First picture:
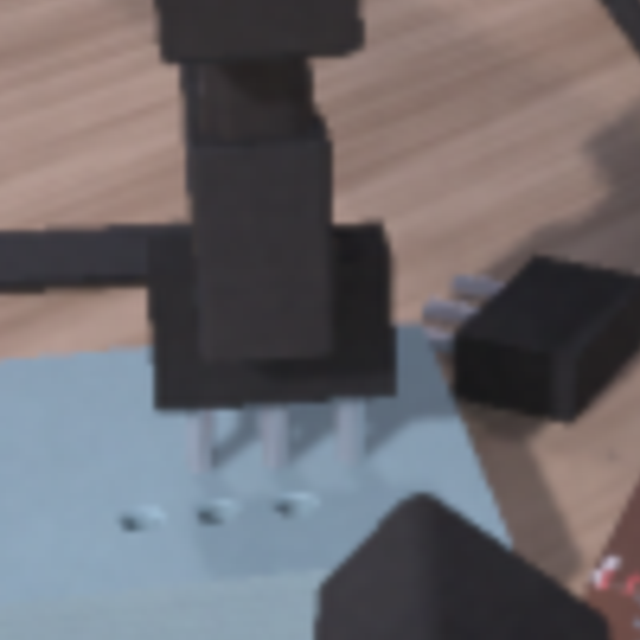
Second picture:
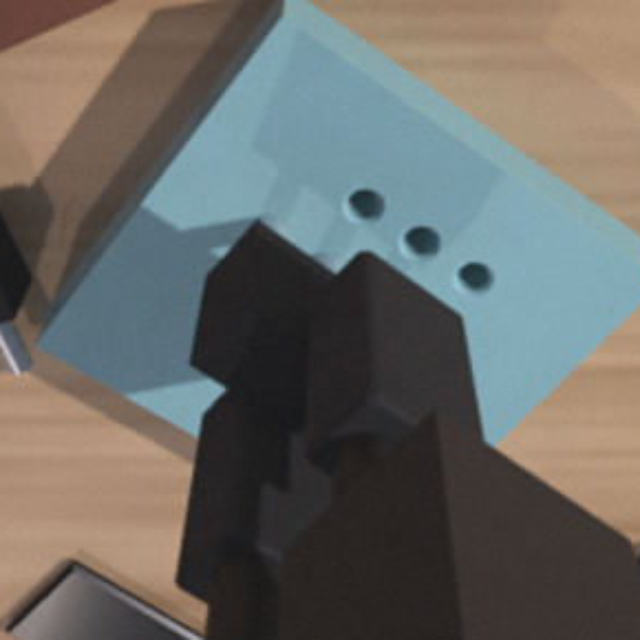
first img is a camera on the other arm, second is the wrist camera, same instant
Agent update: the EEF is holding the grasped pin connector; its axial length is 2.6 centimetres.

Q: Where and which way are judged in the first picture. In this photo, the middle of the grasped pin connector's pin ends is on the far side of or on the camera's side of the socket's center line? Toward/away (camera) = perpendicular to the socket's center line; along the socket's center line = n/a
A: far side
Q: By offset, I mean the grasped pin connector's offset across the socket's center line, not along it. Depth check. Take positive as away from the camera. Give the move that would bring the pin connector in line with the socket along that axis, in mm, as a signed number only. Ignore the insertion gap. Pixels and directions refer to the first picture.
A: -9
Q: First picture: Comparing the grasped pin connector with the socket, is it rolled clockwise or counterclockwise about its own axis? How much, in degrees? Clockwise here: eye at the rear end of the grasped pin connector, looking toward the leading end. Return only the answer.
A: clockwise, 2.7 degrees
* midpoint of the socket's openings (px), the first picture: (219, 511)
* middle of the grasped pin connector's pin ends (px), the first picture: (276, 461)
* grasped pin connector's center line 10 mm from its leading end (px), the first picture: (273, 379)
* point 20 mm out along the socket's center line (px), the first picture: (209, 339)
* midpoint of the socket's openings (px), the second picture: (419, 243)
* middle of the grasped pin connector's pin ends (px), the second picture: (324, 265)
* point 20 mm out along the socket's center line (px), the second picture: (432, 345)
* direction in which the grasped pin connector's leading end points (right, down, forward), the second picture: [0.00, -0.45, 0.89]
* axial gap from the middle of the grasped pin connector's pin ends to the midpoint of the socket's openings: 0 mm
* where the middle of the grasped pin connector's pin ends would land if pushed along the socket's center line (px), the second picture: (324, 264)
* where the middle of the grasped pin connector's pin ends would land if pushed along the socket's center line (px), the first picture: (276, 462)
